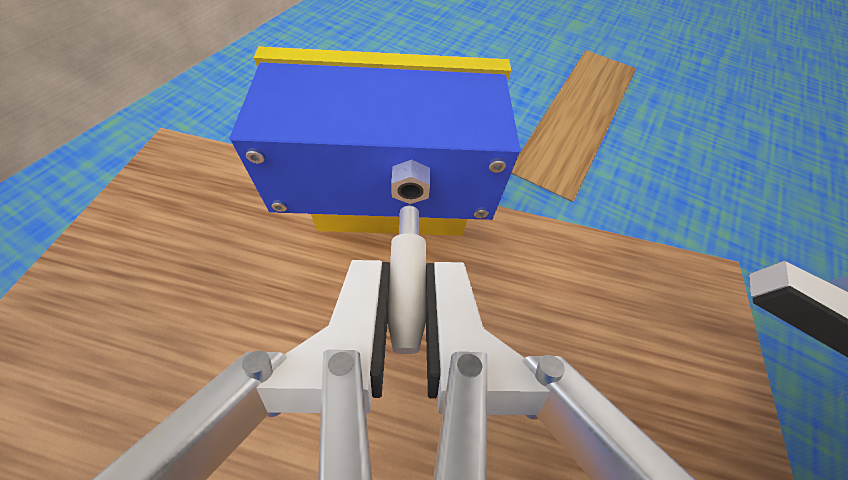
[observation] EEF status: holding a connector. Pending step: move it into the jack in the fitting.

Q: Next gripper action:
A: It's lined up and straight, so slide it straight in.

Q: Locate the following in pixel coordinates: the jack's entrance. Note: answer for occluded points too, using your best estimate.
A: (410, 191)

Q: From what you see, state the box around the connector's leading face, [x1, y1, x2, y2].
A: [402, 205, 416, 213]

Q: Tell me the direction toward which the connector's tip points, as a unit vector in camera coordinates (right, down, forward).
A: [0.01, -0.85, 0.52]

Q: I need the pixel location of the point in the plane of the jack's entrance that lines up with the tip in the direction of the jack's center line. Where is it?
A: (409, 191)
